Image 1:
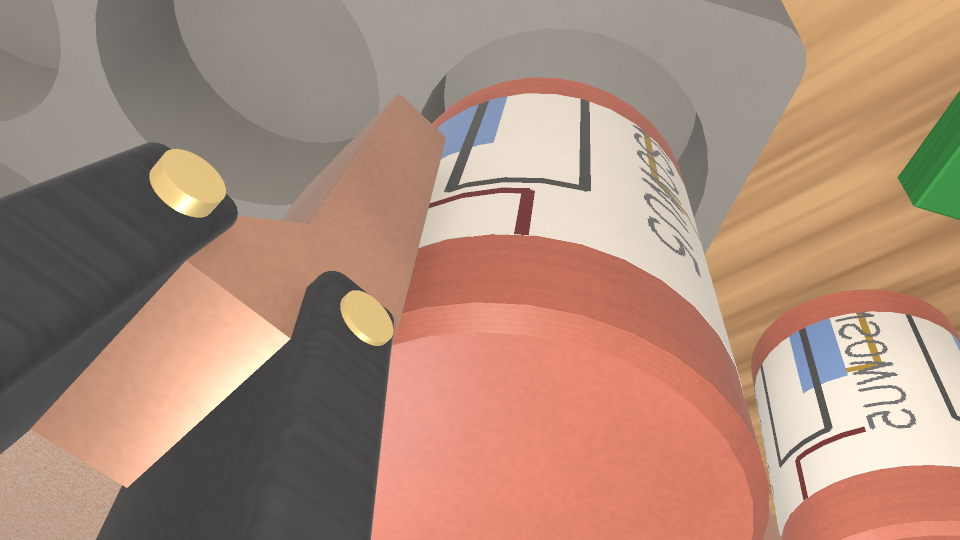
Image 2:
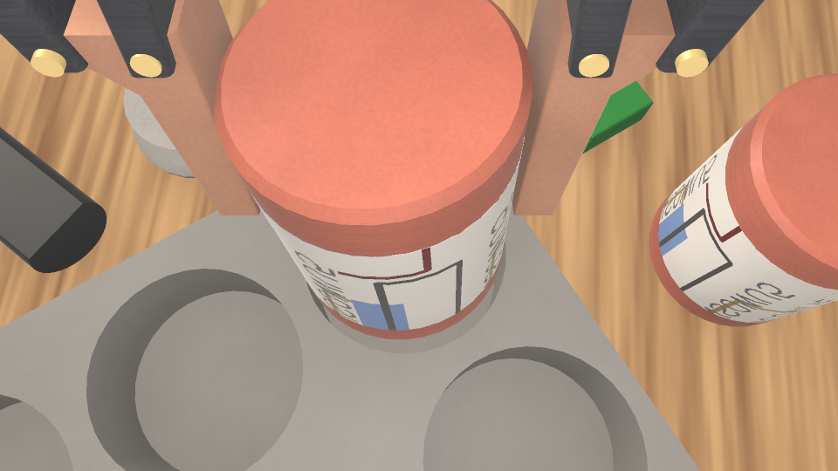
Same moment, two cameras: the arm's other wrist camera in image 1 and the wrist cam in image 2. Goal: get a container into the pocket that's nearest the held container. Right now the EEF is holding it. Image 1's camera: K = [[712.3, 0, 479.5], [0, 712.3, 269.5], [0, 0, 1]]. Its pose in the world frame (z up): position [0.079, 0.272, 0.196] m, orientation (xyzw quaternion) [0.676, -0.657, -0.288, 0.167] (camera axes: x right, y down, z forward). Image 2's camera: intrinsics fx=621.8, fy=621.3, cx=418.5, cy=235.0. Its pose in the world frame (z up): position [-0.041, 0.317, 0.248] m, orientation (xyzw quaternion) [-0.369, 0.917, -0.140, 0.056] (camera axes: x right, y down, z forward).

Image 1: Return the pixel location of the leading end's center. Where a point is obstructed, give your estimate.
(540, 213)
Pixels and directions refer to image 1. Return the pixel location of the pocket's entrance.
(555, 174)
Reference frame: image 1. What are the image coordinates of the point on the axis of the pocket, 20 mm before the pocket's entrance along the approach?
(546, 224)
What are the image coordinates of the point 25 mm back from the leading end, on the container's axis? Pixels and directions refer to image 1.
(532, 277)
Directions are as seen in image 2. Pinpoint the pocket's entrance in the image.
(404, 251)
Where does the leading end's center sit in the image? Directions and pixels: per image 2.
(402, 244)
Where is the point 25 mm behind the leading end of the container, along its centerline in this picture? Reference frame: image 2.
(395, 206)
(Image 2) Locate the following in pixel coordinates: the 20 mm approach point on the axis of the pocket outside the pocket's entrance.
(402, 231)
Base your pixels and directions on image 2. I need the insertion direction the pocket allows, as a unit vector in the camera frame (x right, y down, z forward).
[0.00, 0.30, 0.95]
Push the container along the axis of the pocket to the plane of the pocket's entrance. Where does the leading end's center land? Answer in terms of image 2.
(403, 257)
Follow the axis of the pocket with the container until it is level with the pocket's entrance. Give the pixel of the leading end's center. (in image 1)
(547, 178)
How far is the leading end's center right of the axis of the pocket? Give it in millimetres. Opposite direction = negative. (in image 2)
-0.5
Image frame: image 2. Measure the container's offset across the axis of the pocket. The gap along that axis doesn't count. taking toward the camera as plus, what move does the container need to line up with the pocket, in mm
-2.2 mm
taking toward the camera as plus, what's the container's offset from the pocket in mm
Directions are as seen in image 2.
+2.2 mm
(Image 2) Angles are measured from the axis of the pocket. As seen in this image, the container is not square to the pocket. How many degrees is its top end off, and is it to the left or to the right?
2.1 degrees, to the left
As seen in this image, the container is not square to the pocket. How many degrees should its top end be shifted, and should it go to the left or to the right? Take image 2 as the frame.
2.1 degrees, to the right
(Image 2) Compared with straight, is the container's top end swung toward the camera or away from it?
The top end is swung away from the camera.
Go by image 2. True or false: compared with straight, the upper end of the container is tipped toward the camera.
False
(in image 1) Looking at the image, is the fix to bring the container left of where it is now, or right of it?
The fix is to bring it right.
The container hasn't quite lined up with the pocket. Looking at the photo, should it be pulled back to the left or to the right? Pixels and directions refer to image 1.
It should be pulled back to the right.
